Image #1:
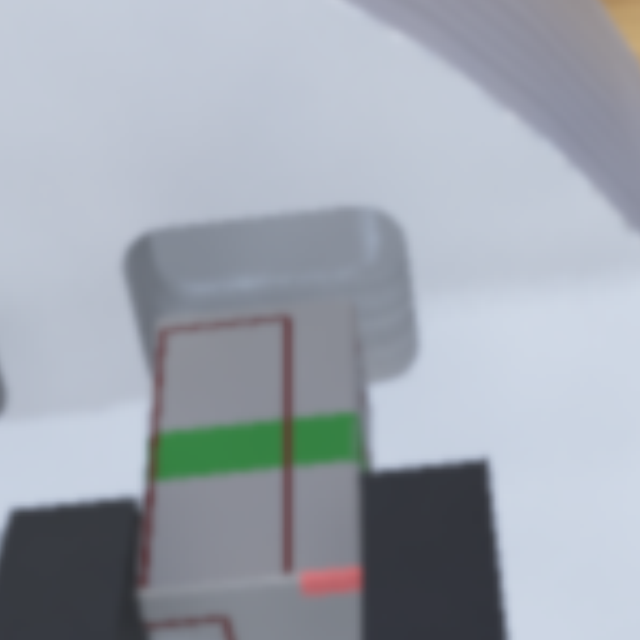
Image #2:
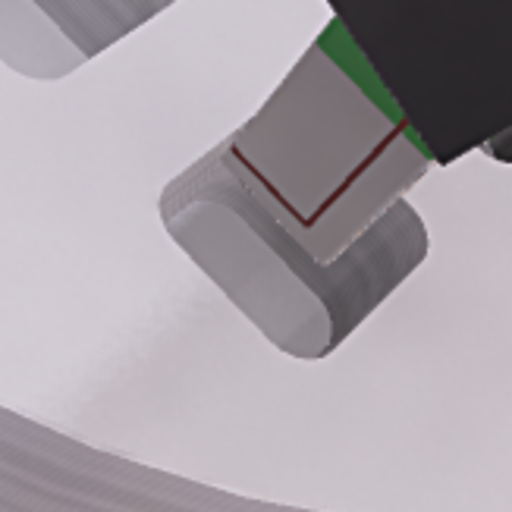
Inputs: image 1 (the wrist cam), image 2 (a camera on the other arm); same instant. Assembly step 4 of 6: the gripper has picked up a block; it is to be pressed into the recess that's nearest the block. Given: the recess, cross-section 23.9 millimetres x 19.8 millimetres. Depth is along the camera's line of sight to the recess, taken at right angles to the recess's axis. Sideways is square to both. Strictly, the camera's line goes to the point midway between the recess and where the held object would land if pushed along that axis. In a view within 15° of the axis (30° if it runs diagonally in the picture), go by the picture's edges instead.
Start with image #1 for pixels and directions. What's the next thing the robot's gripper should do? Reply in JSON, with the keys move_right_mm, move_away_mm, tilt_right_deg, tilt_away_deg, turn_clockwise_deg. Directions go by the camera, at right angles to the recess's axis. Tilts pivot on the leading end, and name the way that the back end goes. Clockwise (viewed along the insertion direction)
{"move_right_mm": 0.8, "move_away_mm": -1.9, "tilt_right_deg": 1, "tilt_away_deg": 0, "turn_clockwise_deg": 0}
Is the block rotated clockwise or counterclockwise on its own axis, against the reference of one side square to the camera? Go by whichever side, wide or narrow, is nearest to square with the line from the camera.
Counterclockwise
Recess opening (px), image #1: [274, 308]
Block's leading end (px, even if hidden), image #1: [265, 360]
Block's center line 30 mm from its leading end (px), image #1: [261, 630]
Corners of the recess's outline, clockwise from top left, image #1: [112, 232], [401, 199], [424, 378], [157, 408]
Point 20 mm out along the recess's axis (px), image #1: [276, 471]
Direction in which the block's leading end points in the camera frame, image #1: [-0.05, -0.66, 0.75]
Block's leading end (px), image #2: [320, 171]
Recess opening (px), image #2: [299, 223]
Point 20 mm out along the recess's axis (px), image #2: [443, 69]
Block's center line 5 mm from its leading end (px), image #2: [354, 134]
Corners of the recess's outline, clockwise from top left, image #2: [139, 205], [293, 84], [444, 240], [305, 378]
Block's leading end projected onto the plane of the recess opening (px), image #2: [291, 203]
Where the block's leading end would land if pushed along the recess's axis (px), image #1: [265, 325]
